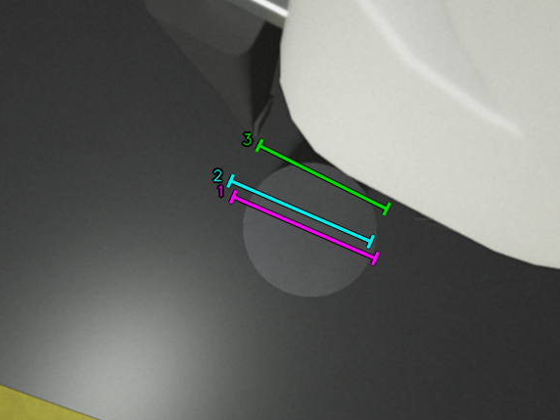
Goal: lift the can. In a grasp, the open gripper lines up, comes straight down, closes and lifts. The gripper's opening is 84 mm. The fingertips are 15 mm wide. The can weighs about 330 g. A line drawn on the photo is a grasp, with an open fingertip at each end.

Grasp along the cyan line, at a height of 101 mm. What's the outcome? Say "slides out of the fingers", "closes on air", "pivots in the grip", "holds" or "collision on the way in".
holds
